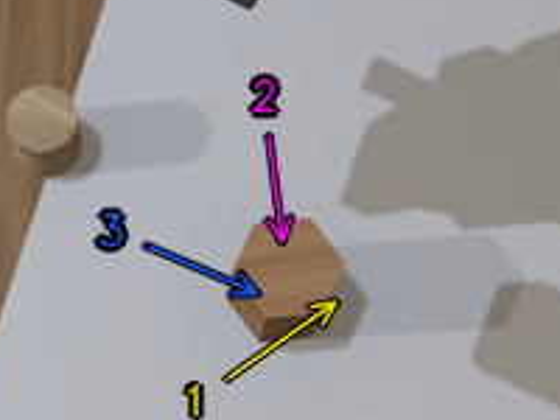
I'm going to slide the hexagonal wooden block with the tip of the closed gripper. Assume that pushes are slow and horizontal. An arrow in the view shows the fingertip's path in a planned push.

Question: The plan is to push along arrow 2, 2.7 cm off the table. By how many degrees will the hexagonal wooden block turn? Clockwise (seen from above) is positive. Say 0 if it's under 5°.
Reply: 0
